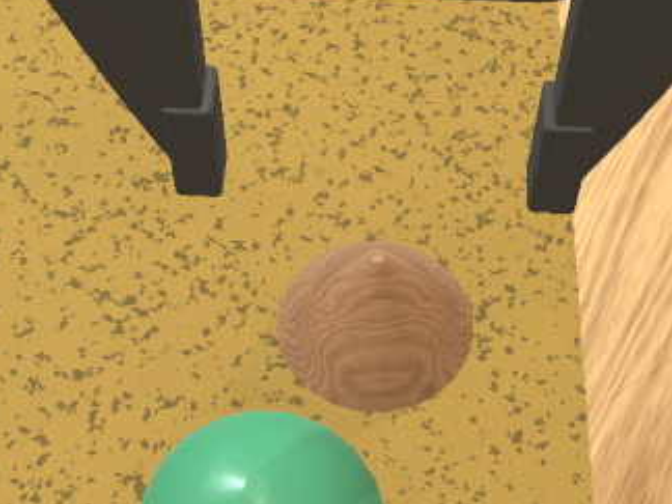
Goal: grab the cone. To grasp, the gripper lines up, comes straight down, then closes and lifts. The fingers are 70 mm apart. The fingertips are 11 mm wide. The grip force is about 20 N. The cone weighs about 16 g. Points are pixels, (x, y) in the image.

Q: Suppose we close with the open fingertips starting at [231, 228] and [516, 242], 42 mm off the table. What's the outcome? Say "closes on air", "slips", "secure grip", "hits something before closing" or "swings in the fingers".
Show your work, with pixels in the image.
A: Way in: clear.
Between the pads: nothing. They close 9 mm short of it.
Answer: closes on air
